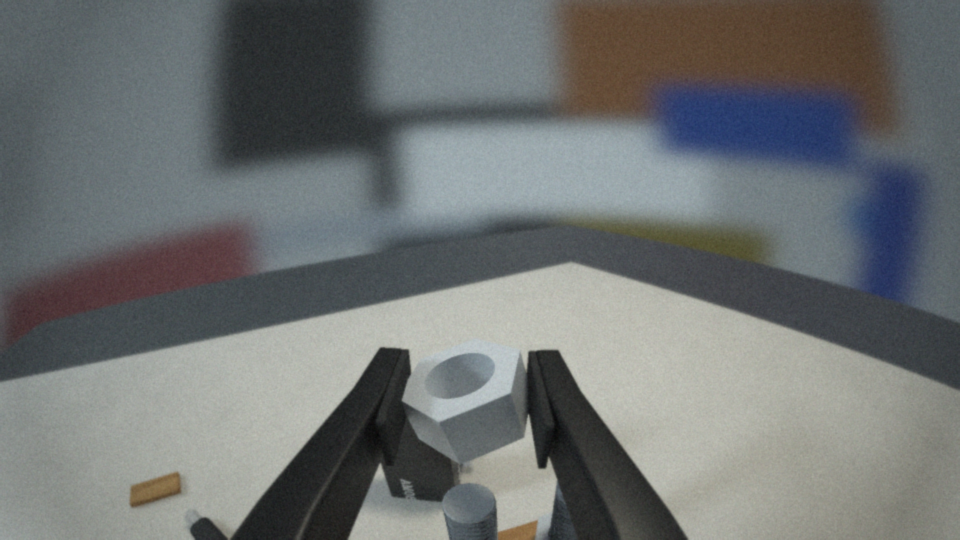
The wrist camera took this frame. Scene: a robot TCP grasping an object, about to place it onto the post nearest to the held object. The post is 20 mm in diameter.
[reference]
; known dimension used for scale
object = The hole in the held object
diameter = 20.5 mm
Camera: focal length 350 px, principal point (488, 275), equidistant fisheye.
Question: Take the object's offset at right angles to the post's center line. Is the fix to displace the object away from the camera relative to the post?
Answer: No

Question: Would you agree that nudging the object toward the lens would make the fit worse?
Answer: No

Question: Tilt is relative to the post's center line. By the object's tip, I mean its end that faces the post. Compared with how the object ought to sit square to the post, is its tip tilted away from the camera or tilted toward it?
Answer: Away from the camera

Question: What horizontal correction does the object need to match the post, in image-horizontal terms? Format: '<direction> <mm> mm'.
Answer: left 4.9 mm

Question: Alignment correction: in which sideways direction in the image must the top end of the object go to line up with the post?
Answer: Right

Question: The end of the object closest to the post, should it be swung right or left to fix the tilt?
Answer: It should be swung left.

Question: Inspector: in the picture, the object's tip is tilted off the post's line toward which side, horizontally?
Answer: Right
